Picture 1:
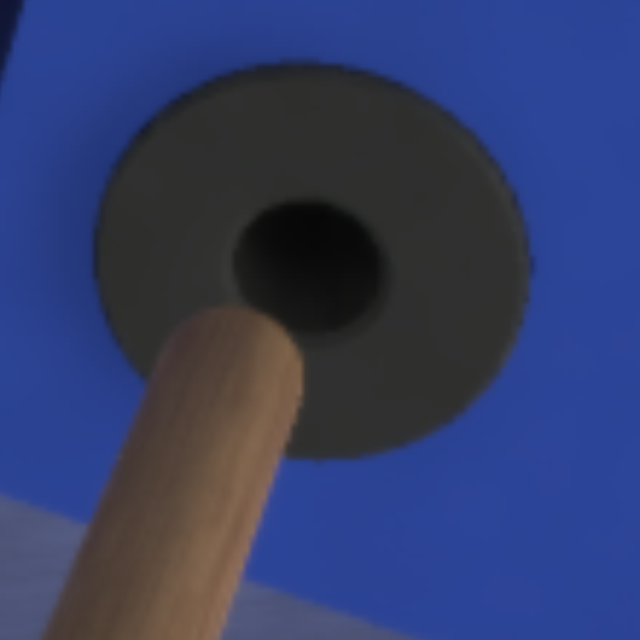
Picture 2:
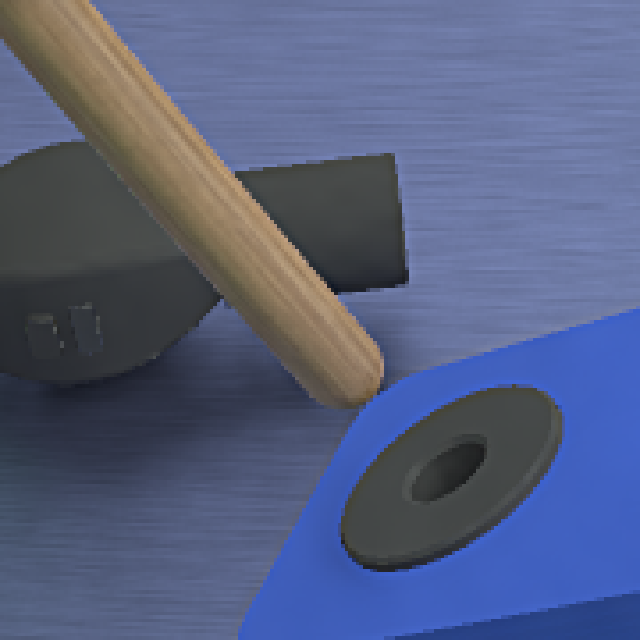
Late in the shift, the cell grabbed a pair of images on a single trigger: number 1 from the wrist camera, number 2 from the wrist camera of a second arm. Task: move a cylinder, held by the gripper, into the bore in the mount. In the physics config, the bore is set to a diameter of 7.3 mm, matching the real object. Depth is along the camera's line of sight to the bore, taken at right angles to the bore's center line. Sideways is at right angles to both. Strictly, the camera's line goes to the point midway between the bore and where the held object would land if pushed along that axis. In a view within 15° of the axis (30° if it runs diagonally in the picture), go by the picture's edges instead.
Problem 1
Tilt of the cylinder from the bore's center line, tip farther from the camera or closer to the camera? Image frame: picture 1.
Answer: closer
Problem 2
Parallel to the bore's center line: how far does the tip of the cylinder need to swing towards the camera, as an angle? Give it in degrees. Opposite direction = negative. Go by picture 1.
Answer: -4.7
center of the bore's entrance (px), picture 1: x=305, y=272
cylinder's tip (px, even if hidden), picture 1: x=242, y=343
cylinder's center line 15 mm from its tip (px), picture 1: x=179, y=509
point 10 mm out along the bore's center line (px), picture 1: x=281, y=358
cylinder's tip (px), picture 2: x=366, y=396
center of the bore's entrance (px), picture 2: x=444, y=468
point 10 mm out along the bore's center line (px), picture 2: x=379, y=378
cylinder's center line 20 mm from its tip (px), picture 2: x=212, y=218
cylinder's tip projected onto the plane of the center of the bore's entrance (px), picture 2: x=424, y=476
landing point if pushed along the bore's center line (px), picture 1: x=265, y=267
